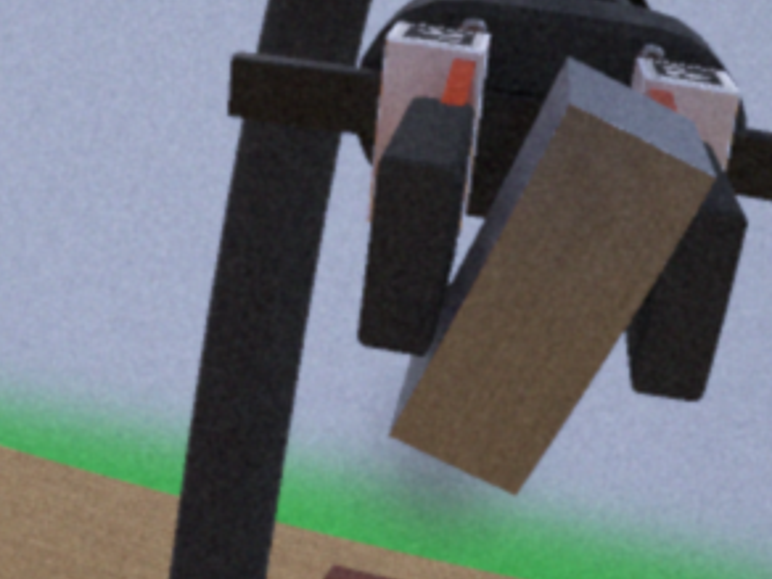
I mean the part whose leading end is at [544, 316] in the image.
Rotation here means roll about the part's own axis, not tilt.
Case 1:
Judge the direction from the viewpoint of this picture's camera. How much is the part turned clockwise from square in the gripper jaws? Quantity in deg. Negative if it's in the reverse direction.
+18
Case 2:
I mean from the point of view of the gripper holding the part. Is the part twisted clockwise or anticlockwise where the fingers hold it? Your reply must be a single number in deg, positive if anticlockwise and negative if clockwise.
+18
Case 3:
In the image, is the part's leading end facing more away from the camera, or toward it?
toward
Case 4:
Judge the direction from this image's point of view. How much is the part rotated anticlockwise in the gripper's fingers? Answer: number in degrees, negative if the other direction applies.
-18
